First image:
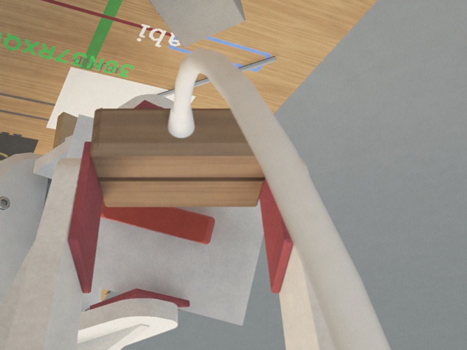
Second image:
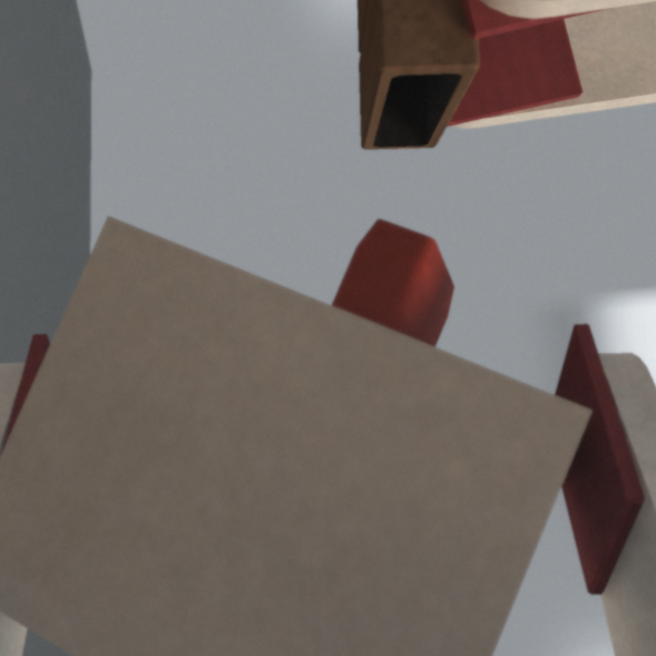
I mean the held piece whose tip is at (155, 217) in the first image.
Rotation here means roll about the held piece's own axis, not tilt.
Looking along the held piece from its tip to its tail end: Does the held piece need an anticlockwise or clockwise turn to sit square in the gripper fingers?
Anticlockwise

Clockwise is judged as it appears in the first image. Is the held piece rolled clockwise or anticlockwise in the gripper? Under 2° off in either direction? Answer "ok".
Clockwise

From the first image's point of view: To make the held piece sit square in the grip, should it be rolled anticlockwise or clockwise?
Anticlockwise
